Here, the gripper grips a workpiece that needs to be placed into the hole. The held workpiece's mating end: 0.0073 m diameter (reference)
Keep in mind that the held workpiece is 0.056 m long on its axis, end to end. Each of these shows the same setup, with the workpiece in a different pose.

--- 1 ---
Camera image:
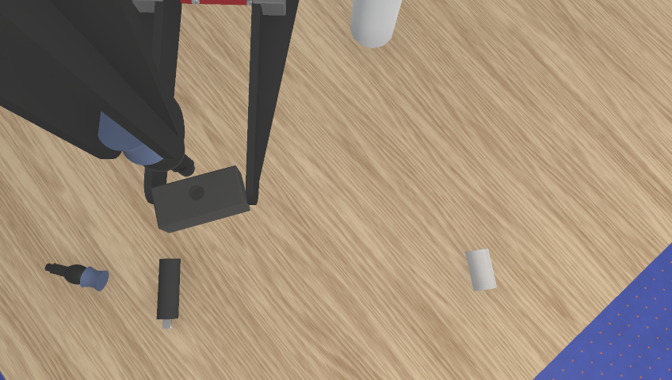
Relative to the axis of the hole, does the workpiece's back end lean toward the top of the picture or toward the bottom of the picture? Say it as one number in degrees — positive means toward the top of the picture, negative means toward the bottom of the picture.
0
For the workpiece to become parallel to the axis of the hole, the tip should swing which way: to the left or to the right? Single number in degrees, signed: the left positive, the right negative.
4
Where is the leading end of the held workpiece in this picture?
[187, 169]
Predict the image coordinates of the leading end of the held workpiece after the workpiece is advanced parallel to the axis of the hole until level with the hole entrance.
[198, 179]
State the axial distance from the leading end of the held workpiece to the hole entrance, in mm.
18

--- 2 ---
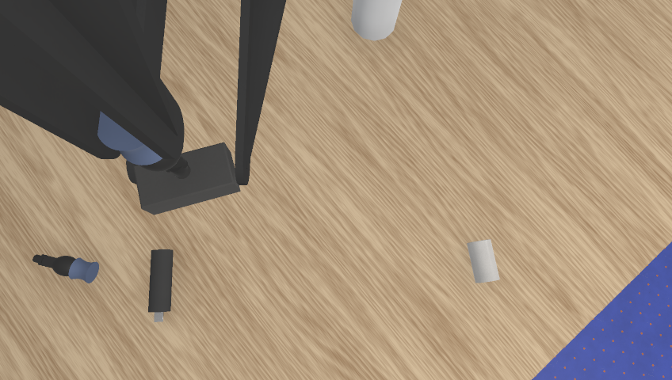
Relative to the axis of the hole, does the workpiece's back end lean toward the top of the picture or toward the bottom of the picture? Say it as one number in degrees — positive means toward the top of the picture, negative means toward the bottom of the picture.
0
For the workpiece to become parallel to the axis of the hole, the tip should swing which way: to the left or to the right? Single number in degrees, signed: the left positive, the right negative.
0
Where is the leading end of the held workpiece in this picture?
[180, 169]
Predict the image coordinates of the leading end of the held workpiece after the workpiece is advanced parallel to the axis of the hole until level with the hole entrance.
[182, 170]
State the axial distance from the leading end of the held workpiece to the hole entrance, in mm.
3

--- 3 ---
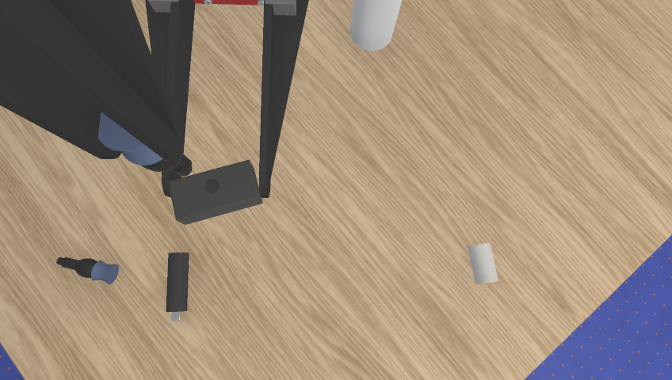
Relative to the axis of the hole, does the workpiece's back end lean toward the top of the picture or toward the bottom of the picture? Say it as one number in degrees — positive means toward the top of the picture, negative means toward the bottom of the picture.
0
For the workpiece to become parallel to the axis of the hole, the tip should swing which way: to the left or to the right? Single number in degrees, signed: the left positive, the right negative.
2
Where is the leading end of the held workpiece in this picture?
[184, 168]
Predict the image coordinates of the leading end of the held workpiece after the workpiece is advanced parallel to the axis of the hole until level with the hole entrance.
[200, 183]
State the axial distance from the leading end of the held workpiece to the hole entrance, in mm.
27

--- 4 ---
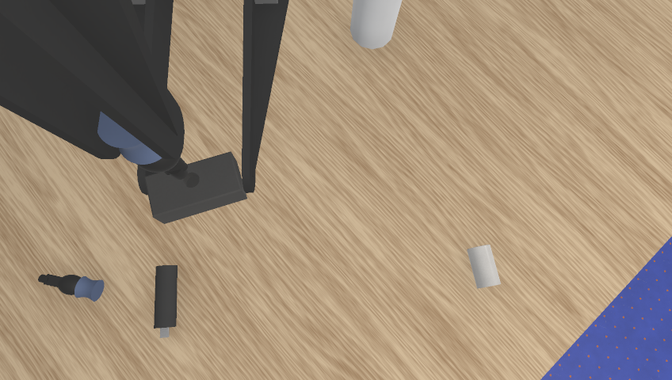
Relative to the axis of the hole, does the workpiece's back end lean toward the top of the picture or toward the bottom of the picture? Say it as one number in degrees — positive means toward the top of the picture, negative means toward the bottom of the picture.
0
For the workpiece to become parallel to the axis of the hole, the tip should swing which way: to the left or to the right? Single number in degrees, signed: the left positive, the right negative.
0
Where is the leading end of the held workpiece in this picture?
[180, 172]
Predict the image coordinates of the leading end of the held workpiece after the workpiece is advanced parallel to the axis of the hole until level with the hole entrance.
[187, 180]
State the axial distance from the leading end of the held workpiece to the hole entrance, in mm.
12

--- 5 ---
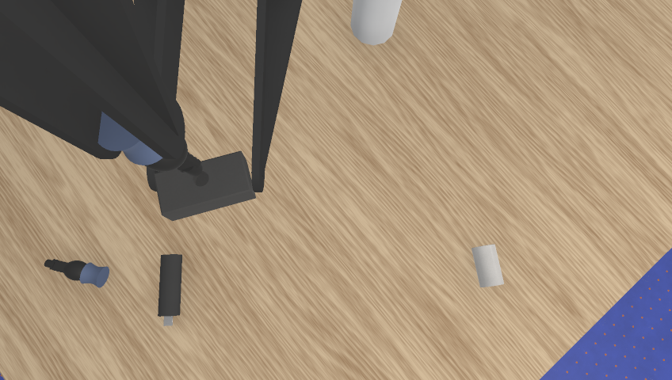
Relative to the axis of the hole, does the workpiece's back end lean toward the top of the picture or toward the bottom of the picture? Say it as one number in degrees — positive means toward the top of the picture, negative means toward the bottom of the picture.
-1
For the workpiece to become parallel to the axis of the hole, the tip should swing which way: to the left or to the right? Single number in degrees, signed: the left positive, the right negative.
9
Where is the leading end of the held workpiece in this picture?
[195, 169]
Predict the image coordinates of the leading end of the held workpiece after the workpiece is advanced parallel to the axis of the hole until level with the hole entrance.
[201, 175]
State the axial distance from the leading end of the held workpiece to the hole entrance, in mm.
11
